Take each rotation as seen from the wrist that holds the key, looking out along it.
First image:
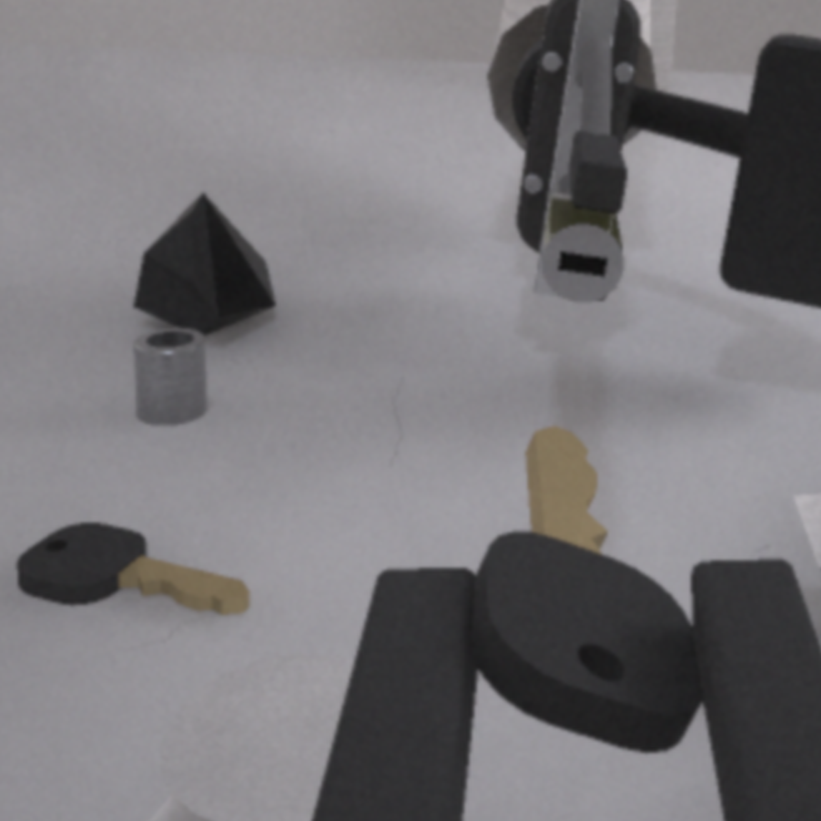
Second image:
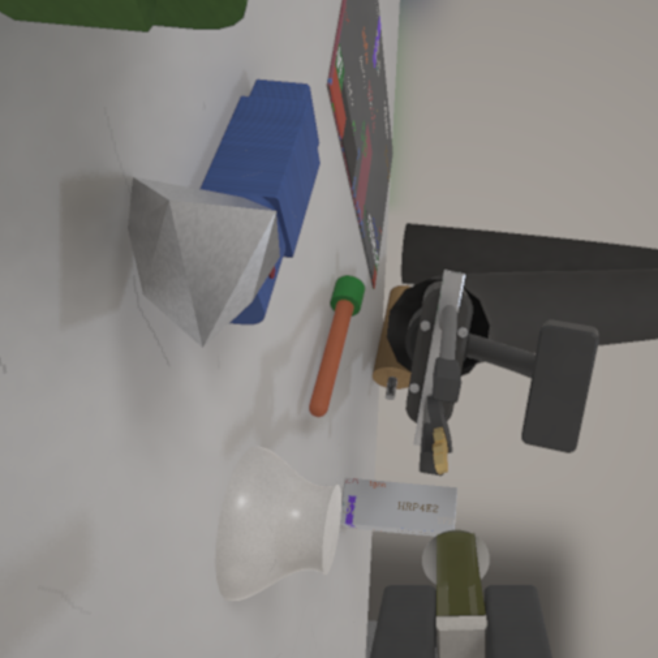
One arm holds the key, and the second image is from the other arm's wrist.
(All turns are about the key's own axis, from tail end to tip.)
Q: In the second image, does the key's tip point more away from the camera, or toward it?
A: Toward
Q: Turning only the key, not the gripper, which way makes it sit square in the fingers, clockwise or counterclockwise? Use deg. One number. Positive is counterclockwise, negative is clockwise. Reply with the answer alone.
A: 26
